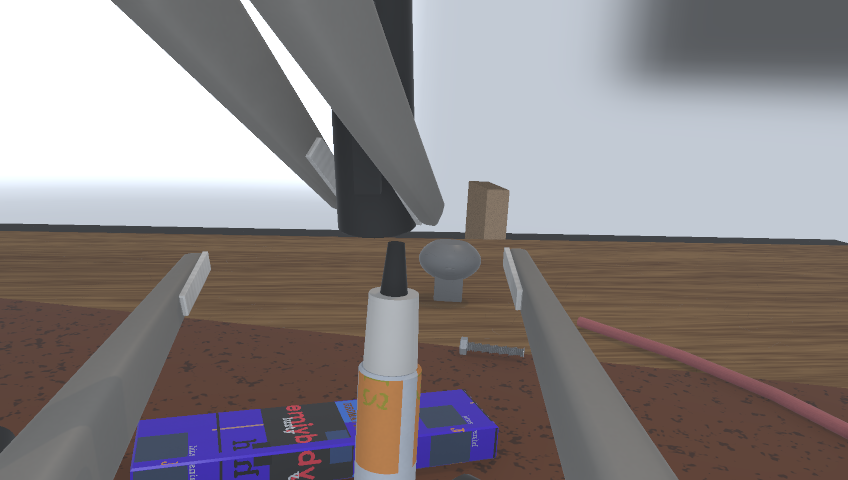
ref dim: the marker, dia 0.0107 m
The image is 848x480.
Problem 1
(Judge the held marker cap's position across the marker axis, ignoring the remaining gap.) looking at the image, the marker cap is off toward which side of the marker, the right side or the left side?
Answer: the left side
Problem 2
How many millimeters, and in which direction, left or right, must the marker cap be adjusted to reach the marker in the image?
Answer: 3.7 mm, right
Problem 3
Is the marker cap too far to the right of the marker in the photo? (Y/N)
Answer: N
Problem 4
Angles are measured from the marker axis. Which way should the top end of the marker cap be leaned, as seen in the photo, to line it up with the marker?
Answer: Right
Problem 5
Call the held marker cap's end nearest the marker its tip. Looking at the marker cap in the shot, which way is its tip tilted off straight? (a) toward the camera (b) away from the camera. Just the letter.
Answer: b
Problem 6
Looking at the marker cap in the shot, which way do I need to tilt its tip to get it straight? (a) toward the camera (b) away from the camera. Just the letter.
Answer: a
